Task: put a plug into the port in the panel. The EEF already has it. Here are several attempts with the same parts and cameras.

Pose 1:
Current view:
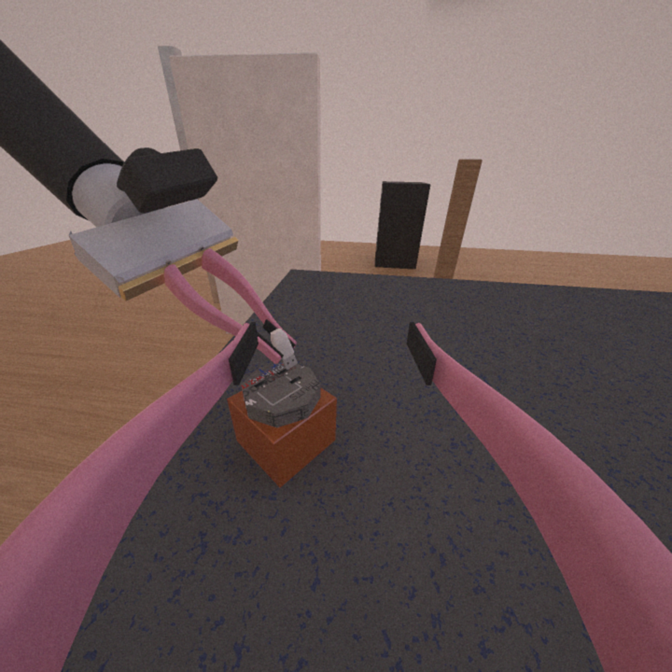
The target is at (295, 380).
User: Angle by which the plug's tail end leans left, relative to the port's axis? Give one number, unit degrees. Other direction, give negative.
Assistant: 17

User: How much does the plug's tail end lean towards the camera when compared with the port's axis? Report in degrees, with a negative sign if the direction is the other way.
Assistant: -4

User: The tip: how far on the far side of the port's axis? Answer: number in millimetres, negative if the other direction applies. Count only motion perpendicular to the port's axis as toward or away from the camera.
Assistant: 4

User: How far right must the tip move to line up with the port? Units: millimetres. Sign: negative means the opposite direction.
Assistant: 3

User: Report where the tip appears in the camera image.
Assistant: (291, 365)

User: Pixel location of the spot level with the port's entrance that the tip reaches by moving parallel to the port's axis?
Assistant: (292, 377)

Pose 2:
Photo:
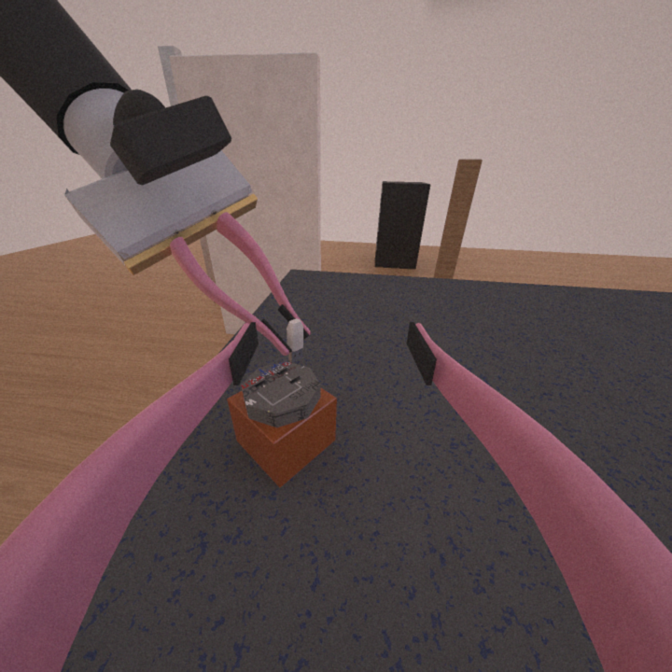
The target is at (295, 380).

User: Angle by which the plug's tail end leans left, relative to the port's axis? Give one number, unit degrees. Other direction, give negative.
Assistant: -2

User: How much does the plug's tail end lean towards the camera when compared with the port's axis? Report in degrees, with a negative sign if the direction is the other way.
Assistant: 0

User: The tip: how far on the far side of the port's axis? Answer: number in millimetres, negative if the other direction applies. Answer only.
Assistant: -1

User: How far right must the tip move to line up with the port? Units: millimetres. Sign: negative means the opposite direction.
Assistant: -1

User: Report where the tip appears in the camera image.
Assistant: (295, 359)

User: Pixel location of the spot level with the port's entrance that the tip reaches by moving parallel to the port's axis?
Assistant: (296, 380)

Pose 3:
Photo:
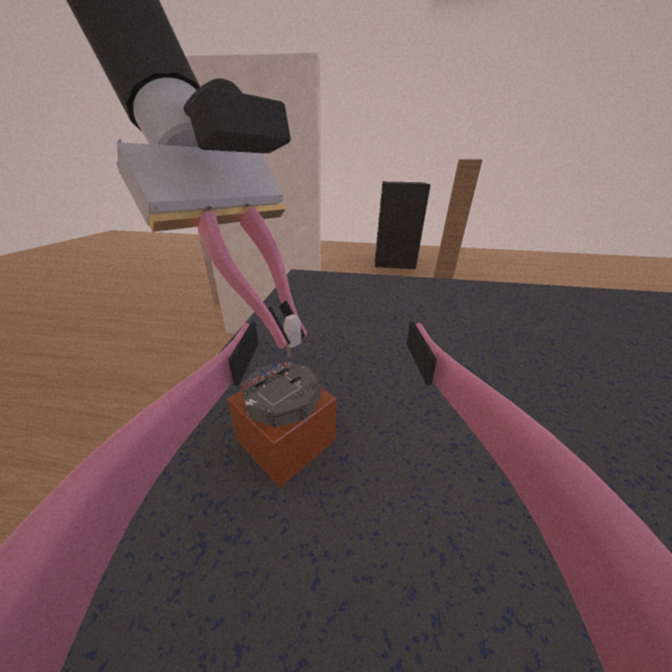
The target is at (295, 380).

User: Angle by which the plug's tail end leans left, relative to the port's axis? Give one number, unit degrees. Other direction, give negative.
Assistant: 0

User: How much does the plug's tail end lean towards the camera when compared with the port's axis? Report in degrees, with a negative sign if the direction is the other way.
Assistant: 0

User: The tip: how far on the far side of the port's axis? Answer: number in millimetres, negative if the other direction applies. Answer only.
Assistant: 0

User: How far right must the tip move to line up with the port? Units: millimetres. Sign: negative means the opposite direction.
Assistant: 0

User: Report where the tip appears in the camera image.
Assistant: (294, 355)

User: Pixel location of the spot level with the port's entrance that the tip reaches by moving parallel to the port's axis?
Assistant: (295, 380)

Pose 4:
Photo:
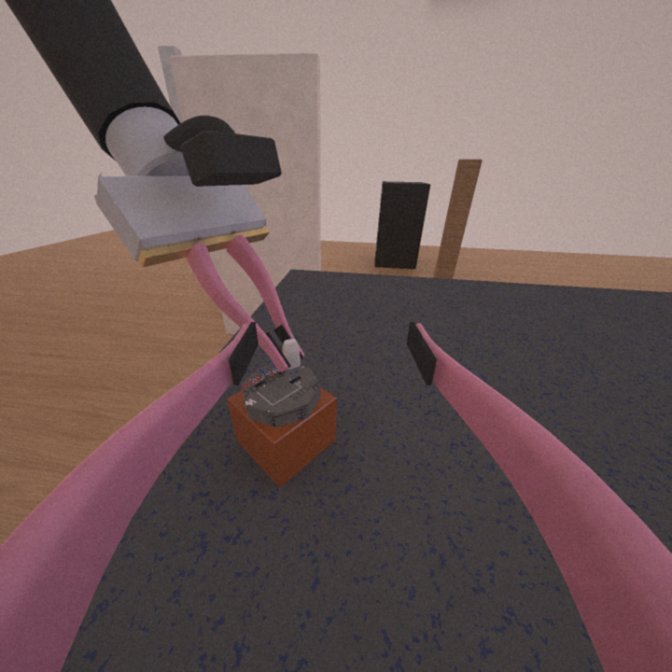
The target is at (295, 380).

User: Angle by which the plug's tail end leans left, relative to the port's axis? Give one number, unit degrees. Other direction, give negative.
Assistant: 0

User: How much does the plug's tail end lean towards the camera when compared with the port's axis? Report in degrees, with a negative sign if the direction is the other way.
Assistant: 1

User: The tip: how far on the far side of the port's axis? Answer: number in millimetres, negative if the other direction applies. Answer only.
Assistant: -3

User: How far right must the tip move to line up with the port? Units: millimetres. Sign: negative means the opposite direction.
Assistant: 2

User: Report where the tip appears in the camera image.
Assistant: (293, 375)

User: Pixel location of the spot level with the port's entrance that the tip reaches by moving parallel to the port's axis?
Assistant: (293, 382)

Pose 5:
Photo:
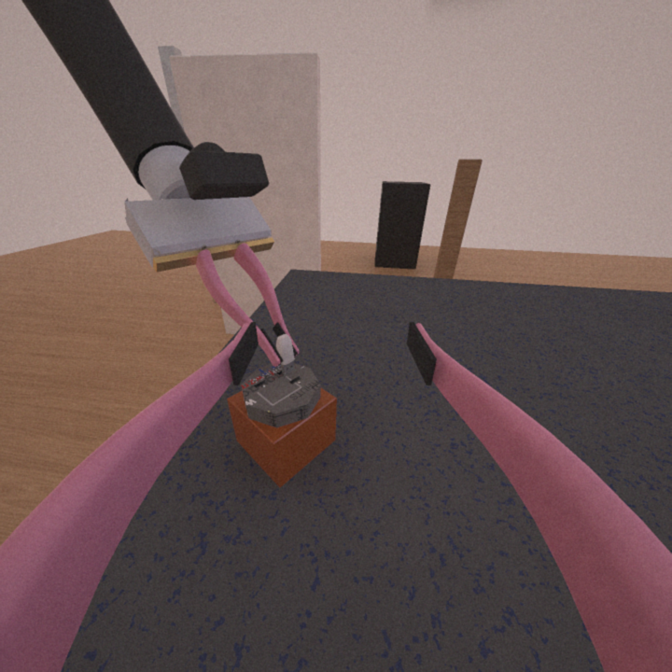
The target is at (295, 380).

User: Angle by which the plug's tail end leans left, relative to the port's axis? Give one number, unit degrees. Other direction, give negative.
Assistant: 4

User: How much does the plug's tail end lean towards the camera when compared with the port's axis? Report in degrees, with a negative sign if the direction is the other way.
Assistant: -4

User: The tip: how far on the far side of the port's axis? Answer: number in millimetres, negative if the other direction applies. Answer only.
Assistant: 7

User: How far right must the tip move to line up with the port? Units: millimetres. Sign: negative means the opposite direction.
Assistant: 6

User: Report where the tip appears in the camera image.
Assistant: (288, 371)

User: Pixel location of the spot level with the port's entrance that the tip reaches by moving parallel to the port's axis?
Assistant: (289, 375)

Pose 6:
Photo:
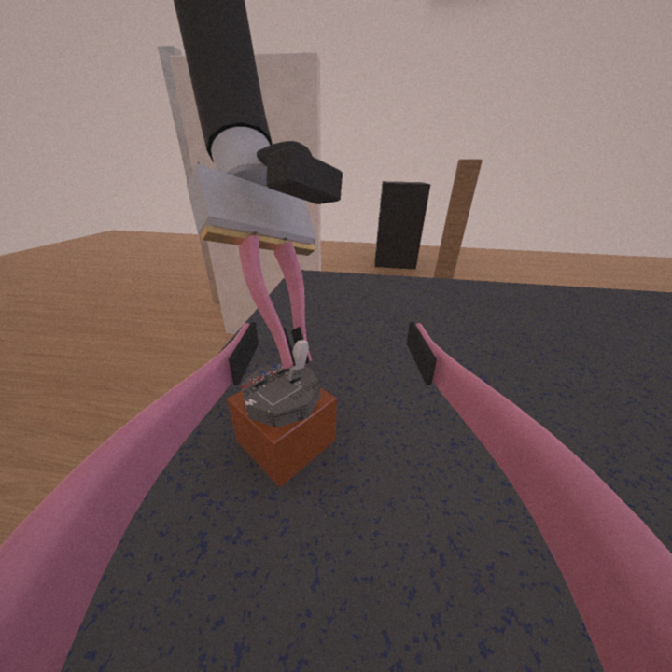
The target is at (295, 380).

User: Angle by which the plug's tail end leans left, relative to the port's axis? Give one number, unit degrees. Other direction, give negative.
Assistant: -15

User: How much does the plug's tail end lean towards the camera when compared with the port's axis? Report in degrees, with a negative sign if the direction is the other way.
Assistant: -7

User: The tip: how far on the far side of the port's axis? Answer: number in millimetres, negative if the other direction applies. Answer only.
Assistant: 1

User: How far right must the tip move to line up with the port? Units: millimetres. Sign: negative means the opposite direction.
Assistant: 1

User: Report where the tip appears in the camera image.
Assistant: (294, 377)

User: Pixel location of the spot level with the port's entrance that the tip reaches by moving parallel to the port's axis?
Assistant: (294, 379)

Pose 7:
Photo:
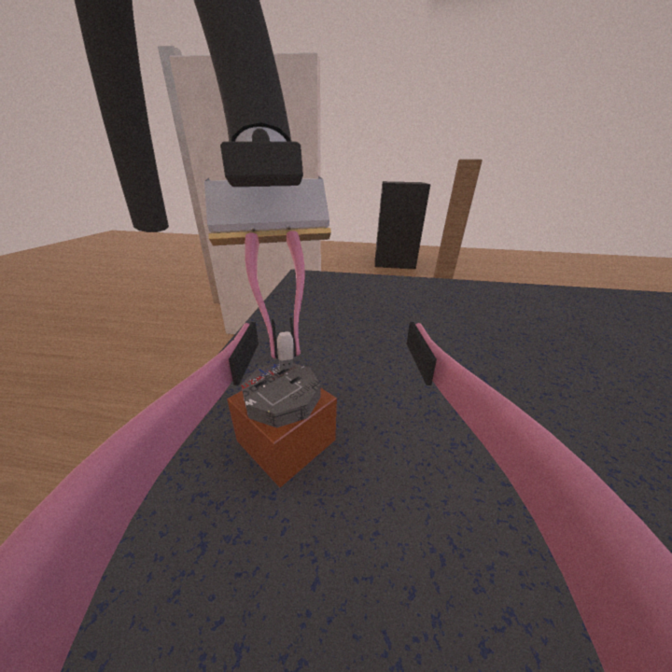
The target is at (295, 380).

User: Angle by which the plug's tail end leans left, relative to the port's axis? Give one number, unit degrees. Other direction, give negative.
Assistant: -2

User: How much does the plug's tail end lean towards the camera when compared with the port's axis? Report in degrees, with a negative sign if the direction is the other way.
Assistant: 1

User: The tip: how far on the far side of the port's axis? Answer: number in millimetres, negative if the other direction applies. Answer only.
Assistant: 11

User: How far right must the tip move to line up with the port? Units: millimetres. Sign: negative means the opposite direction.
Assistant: 8

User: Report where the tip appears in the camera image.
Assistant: (286, 367)

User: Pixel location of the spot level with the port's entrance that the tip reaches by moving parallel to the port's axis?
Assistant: (286, 373)

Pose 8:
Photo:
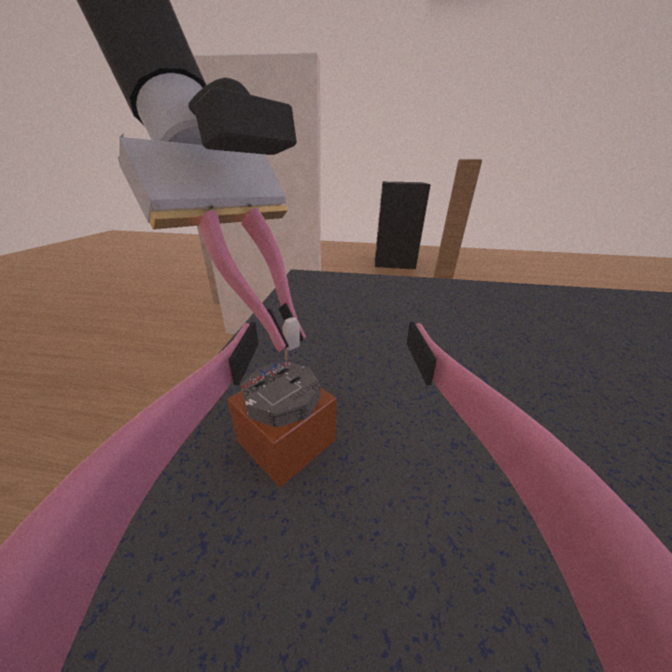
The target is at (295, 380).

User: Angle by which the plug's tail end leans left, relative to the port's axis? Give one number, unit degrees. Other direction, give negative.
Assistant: -2

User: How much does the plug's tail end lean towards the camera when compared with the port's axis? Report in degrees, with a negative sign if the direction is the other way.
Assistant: 1

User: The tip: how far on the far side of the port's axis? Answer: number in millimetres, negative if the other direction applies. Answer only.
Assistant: -1

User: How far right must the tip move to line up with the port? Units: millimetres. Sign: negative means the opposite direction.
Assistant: 2

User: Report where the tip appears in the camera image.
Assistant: (291, 357)

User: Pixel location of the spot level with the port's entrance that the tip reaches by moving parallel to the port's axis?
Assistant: (293, 381)
